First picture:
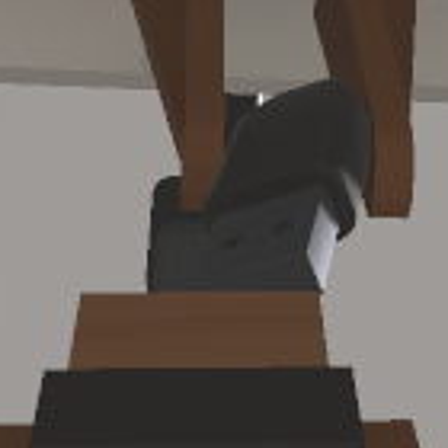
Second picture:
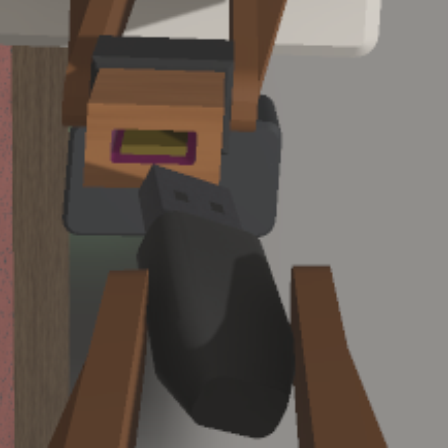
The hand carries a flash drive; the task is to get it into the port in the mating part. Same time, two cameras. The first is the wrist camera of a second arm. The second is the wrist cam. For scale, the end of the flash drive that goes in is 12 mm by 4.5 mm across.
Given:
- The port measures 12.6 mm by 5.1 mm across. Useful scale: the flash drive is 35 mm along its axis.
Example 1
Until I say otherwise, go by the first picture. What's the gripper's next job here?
Swing the flash drive's rear end 12.5° left and 5.7° away from the camera, pivoting on its tip. Twist it 23.7° counterclockwise, as seen from its rear end. Shift the flash drive 5 mm left and 1 mm toward the camera. Then push it straight in.
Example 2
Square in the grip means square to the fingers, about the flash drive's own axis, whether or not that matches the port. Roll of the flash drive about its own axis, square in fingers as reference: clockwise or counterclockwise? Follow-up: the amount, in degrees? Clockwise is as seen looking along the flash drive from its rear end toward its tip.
Clockwise, 27.0°
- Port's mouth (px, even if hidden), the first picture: [199, 364]
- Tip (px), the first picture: [255, 291]
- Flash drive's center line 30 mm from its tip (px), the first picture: [305, 129]
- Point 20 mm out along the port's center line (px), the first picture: [200, 248]
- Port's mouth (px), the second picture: [153, 147]
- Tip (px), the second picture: [184, 190]
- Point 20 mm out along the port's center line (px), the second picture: [141, 222]
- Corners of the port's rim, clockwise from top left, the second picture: [111, 128], [197, 131], [195, 165], [109, 162]
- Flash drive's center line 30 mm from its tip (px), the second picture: [229, 366]
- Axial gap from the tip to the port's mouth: 13 mm
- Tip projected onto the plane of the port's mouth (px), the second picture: [188, 144]
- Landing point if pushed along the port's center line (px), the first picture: [259, 369]
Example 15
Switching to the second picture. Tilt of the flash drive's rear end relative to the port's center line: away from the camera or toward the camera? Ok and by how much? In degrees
Away, 5.4°
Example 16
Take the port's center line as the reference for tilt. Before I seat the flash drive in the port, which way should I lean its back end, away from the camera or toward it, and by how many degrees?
Toward the camera, by 5.4 degrees.
